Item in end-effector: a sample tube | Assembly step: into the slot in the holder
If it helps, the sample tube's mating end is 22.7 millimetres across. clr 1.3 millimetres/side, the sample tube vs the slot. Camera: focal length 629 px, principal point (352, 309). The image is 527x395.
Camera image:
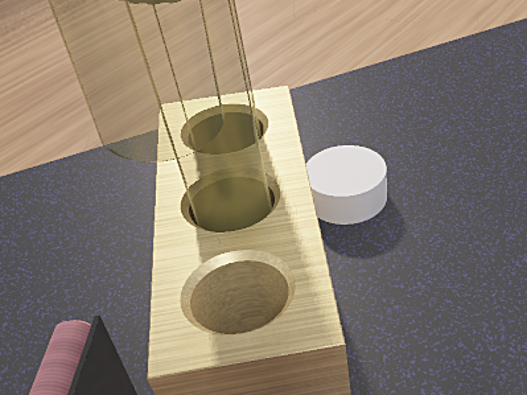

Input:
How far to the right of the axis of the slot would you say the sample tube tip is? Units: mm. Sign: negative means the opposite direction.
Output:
-4.9
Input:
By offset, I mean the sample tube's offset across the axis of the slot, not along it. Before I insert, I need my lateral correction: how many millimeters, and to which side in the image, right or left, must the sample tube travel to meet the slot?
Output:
4.9 mm, right
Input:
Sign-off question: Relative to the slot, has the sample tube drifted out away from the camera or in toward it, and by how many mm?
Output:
In toward the camera, 4.5 mm
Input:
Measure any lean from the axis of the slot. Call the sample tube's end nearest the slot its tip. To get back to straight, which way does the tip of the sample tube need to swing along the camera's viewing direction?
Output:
Toward the camera
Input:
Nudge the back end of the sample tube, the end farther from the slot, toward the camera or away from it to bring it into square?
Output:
Away from it
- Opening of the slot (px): (238, 290)
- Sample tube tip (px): (163, 127)
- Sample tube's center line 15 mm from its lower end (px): (142, 50)
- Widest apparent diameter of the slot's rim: 101 px
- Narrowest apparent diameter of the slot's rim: 71 px
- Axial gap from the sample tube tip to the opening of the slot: 51.2 mm
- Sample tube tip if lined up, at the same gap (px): (185, 109)
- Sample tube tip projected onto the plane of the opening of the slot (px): (222, 308)
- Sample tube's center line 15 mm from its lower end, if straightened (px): (137, 49)
